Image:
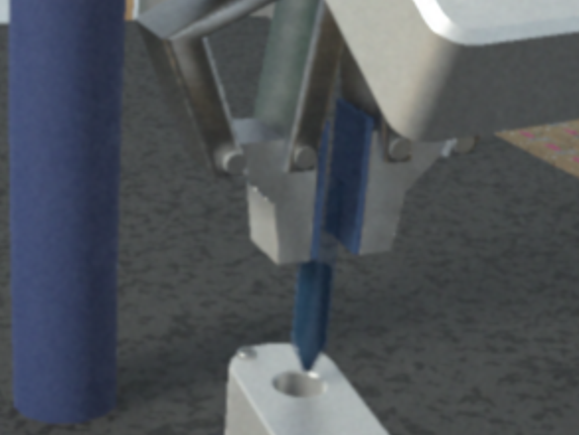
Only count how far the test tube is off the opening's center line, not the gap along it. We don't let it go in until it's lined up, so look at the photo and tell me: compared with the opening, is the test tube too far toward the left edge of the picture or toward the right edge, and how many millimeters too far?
Toward the right edge, 1 mm

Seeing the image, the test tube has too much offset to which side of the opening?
The right

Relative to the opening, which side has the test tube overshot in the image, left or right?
Right

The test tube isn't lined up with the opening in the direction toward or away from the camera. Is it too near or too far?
Too far

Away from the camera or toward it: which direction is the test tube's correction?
Toward the camera.

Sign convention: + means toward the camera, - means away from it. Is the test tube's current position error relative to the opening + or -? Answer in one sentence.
The error is -.
